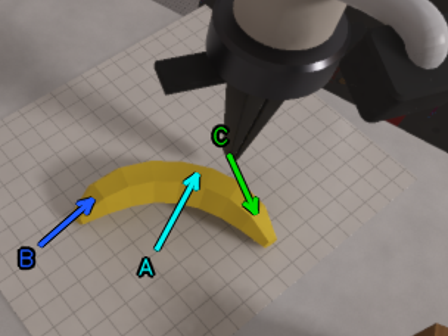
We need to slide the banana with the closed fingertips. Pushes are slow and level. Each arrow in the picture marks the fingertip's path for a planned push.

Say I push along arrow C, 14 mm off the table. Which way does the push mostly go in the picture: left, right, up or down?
down

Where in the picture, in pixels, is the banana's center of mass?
(176, 192)

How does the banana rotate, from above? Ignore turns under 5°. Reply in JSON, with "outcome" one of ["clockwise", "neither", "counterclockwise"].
{"outcome": "clockwise"}
